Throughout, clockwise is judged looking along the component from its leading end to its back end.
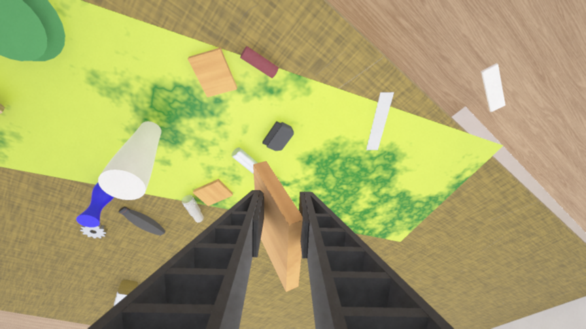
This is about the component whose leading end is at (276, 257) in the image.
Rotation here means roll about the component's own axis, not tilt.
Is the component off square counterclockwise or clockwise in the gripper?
Clockwise
